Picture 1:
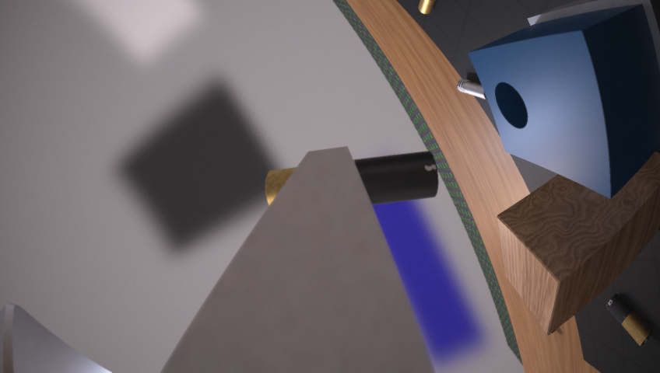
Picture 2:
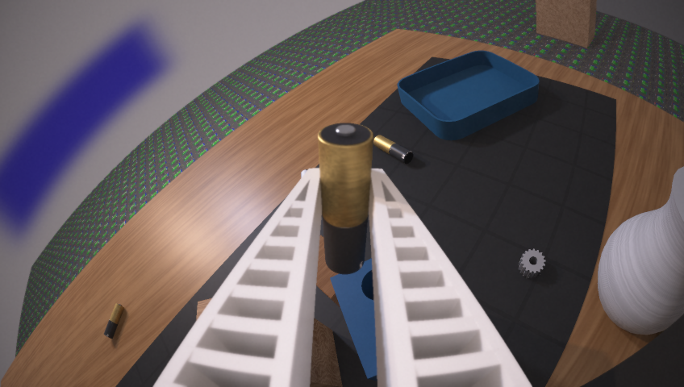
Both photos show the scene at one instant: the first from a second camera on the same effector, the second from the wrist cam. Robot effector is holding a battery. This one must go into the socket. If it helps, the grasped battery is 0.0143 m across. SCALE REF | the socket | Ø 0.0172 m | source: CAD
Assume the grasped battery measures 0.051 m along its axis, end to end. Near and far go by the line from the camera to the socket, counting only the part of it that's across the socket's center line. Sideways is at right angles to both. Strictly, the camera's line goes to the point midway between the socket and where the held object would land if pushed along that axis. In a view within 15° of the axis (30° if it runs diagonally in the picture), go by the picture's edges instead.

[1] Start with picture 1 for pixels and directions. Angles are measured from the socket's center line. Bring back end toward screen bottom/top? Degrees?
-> Toward screen bottom, 21°
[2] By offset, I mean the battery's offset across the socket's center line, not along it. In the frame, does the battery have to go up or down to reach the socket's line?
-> It has to go up in the frame.
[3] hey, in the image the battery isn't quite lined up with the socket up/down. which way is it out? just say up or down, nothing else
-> down
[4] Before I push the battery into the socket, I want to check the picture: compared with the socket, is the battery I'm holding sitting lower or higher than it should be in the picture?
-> lower
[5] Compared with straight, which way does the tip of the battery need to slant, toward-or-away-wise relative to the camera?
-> Toward the camera
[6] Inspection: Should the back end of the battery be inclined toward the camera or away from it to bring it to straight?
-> The back end should be inclined 4° away from the camera.
